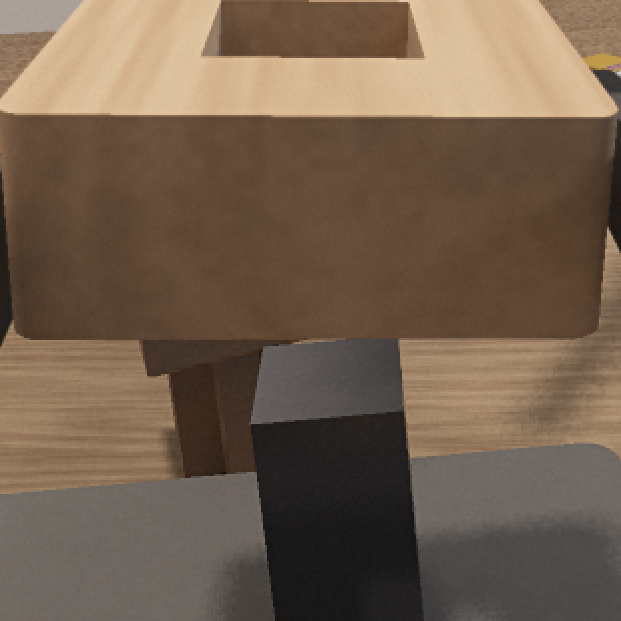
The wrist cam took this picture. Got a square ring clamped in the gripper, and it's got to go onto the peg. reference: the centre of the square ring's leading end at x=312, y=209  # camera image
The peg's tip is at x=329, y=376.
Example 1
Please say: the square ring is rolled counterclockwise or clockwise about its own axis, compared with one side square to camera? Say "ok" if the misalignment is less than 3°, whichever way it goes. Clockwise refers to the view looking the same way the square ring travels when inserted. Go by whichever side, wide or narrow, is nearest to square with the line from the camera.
ok
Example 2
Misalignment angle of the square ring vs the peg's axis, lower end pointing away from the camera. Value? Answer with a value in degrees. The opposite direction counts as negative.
4
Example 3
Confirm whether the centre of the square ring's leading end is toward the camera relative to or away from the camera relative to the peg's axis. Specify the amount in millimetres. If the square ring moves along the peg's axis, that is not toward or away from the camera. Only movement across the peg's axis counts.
Toward, 11.9 mm
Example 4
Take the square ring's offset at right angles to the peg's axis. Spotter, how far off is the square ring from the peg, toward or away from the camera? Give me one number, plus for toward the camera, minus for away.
+11.9 mm
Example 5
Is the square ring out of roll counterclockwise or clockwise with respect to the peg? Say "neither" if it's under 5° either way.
neither
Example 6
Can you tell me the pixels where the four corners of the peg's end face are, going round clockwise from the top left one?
x=263, y=346, x=398, y=334, x=403, y=410, x=250, y=424
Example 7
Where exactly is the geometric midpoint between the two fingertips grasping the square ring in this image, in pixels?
x=314, y=139
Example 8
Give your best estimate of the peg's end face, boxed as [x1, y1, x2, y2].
[250, 334, 403, 424]
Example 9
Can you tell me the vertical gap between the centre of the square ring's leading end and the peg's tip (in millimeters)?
25.1 mm
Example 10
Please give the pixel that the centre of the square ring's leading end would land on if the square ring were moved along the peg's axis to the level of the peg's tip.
x=337, y=436
